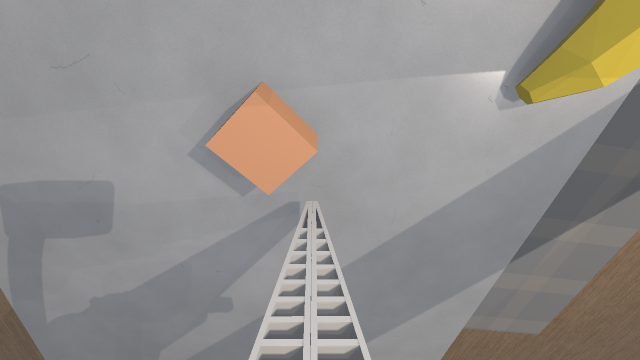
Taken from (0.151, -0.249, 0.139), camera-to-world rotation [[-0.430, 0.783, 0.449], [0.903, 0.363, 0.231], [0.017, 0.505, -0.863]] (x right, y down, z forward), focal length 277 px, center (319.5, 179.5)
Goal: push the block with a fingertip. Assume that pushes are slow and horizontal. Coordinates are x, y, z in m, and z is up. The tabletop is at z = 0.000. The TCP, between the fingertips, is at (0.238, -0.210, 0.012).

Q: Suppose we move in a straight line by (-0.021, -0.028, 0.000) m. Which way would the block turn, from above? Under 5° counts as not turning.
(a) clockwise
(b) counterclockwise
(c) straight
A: c

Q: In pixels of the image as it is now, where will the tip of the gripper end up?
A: (279, 164)

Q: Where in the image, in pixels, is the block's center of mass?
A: (265, 139)
